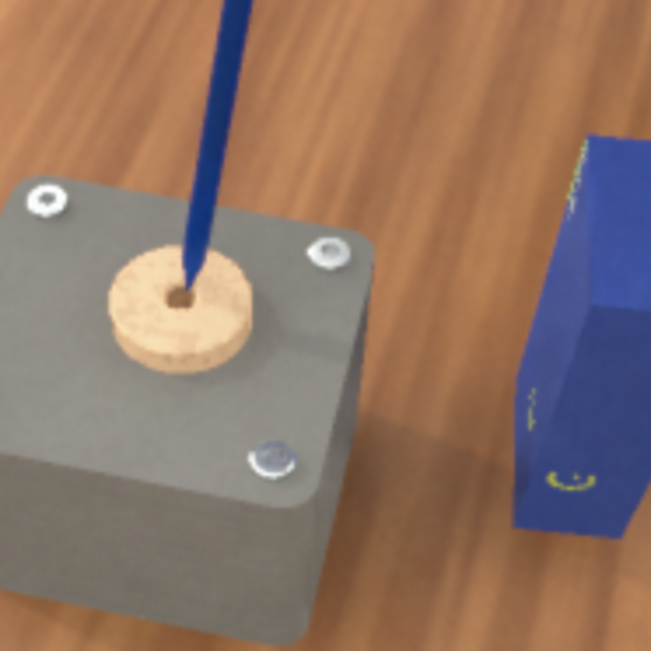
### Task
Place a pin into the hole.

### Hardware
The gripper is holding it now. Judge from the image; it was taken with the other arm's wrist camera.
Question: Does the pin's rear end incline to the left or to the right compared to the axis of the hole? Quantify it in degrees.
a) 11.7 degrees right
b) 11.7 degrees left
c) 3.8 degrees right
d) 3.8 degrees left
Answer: a
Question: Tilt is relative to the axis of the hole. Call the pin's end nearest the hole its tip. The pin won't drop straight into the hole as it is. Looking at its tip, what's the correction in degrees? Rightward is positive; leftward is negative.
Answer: +11.7°
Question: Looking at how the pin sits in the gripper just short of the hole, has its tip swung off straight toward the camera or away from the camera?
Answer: Its tip has swung 10.7° toward the camera.
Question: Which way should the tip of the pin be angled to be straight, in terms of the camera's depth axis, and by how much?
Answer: Away from the camera, 10.7°
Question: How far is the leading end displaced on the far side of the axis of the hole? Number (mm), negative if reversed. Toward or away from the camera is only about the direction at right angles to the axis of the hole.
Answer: +0.8
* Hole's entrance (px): (180, 296)
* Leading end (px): (188, 289)
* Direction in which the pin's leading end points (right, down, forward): [-0.21, 0.66, 0.72]
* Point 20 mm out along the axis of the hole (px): (169, 167)
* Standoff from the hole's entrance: 0.2 mm
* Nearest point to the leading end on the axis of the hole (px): (180, 295)
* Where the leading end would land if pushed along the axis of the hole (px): (188, 290)
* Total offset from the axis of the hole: 1.2 mm
